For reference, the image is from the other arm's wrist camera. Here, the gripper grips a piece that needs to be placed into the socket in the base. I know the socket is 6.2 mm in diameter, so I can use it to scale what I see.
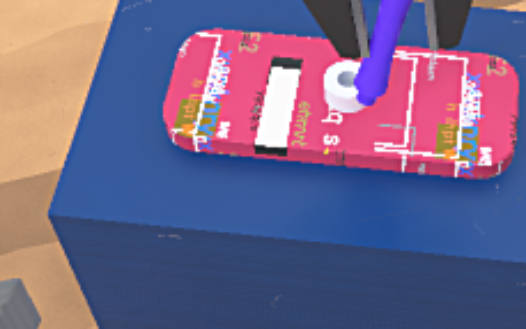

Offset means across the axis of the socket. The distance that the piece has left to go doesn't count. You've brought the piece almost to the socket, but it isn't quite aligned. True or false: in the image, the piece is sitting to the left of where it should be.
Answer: False

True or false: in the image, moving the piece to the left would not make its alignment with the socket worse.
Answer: True

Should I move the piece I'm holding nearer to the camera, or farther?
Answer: I should move it farther.

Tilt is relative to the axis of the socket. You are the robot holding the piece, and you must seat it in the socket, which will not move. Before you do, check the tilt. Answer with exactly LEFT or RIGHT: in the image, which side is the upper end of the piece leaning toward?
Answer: RIGHT

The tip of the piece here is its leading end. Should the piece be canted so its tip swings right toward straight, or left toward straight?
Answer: Right
